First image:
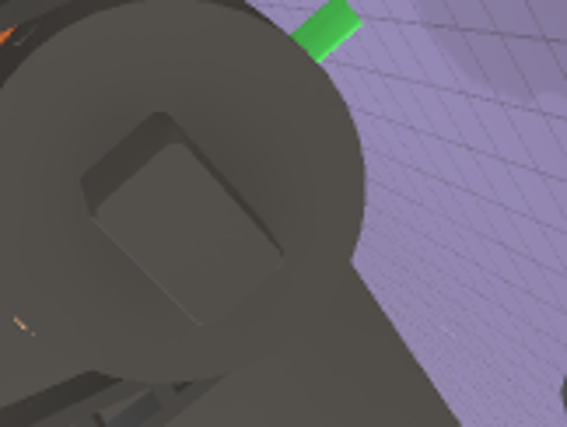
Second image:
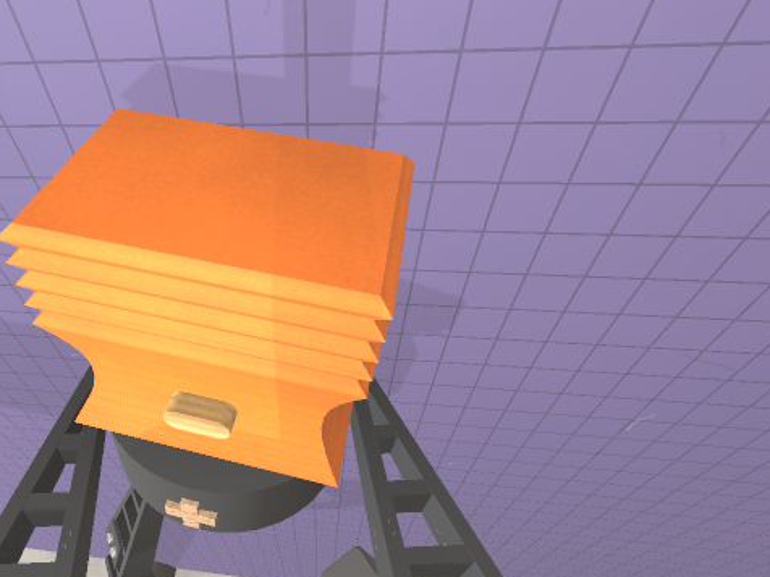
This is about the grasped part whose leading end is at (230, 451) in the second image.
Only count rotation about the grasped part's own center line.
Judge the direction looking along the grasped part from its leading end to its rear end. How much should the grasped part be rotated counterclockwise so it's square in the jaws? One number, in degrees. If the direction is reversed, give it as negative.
-18
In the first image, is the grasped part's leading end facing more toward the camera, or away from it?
Toward
